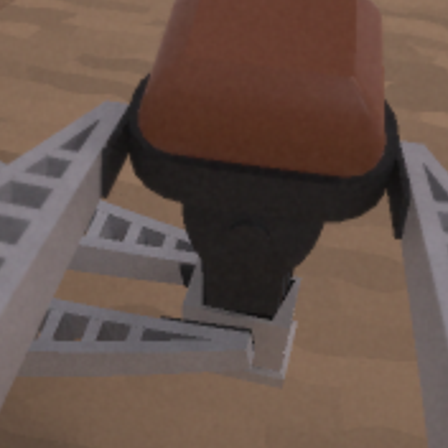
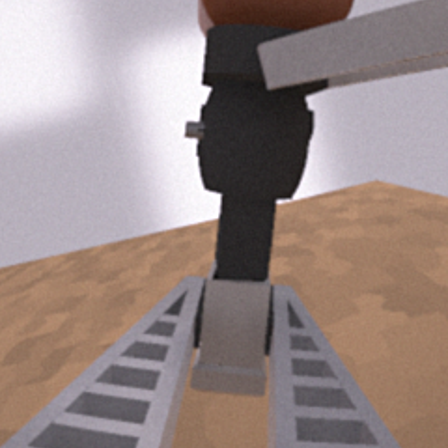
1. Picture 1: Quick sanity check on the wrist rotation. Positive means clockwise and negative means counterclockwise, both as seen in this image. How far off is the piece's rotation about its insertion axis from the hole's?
-6°
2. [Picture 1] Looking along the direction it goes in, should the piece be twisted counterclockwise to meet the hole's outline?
No.
